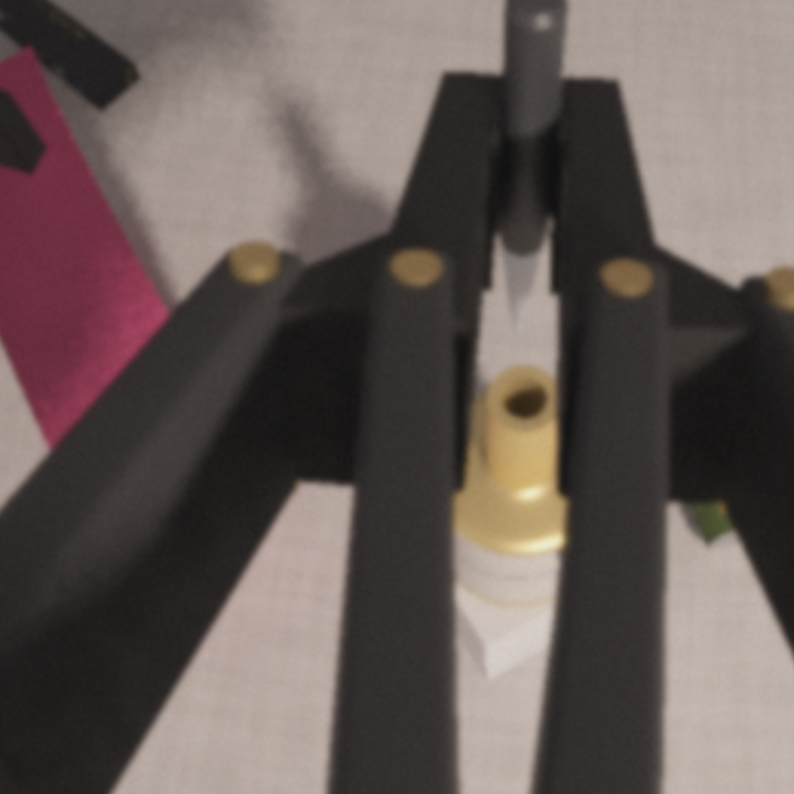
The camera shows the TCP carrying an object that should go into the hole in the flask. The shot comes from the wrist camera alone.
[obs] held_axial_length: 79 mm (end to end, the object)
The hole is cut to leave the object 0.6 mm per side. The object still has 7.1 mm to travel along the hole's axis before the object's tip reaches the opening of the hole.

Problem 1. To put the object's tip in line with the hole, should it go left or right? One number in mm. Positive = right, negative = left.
1.9

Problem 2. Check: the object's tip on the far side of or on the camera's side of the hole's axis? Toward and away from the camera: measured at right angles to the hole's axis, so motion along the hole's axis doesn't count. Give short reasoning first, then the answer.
Lower end at (516, 330), hole at (524, 398)
Gap along the axis ≈ 7.1 mm
Pushed straight in, it lands at (516, 349)
Its miss has a component of 47.9 px away from the camera
Scale that way ≈ 5.36 px/mm
Offset = 47.9 / 5.36 = 8.9 mm
Answer: far side

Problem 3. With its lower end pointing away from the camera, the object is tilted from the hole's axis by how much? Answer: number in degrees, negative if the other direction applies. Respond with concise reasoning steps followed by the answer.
If it were straight, the object would be seen about 27° from end-on
It's seen about 27° from end-on
Its top leans 27 - 27 = 0°
Answer: 0

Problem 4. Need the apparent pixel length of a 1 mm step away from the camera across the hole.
5.5

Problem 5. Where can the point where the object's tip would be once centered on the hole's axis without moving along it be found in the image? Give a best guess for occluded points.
(525, 380)
